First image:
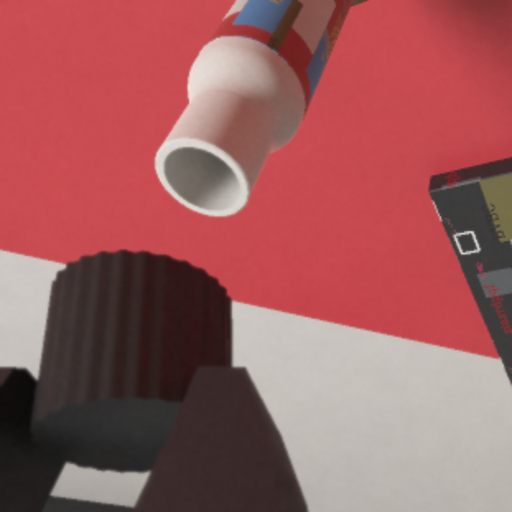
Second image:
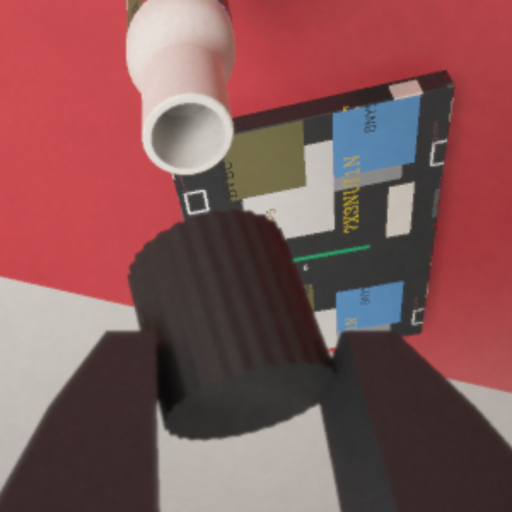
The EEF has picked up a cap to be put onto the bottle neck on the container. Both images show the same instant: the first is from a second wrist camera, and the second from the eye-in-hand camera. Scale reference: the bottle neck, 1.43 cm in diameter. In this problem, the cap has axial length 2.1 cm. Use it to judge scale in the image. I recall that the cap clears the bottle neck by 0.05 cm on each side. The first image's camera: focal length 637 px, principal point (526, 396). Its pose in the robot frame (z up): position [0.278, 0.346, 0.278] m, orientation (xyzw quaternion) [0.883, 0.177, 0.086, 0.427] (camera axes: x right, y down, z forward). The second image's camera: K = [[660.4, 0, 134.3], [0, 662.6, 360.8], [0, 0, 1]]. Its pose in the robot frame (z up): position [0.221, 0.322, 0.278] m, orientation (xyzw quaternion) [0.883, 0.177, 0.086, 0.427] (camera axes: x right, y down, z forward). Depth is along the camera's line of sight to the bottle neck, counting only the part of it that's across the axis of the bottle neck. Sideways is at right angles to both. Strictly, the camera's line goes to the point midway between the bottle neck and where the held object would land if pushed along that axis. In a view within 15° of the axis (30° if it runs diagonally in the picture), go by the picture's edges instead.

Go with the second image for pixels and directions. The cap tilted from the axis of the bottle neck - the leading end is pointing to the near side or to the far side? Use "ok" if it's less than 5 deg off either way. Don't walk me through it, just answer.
near side

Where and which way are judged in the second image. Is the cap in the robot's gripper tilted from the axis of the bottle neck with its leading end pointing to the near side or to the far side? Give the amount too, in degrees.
near side, 14 deg

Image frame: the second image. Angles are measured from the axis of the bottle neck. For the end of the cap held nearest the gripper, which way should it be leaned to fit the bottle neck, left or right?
left

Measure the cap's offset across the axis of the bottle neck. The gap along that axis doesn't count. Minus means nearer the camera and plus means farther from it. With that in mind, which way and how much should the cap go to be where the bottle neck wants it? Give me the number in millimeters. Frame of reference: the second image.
-0.7 mm

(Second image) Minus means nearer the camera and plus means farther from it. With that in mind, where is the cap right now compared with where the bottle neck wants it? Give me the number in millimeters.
+0.7 mm

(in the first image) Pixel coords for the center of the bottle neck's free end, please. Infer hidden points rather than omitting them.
(202, 180)

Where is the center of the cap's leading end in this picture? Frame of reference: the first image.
(147, 301)

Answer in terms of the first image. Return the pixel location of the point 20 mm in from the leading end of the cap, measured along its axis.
(139, 434)

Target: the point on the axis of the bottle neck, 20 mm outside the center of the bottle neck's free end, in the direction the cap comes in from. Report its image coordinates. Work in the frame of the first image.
(158, 260)

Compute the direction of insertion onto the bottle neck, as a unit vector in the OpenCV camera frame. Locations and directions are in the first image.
[0.00, -0.78, 0.62]

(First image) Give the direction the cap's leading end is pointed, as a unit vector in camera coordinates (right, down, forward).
[-0.21, -0.88, 0.44]

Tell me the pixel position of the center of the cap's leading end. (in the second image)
(205, 263)

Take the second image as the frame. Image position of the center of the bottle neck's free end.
(188, 137)

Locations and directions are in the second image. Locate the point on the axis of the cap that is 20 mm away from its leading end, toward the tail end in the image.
(248, 400)

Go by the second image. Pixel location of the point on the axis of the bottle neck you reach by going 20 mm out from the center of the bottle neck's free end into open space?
(195, 220)

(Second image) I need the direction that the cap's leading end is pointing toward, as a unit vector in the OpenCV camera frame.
[-0.21, -0.88, 0.44]

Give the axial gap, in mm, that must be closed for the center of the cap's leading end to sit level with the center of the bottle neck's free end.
27.9 mm

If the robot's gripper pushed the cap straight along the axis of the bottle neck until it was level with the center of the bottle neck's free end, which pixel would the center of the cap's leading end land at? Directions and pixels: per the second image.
(193, 140)

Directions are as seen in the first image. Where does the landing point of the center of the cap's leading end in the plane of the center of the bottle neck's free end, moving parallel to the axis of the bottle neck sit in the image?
(210, 183)

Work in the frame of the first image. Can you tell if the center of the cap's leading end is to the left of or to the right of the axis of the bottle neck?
right
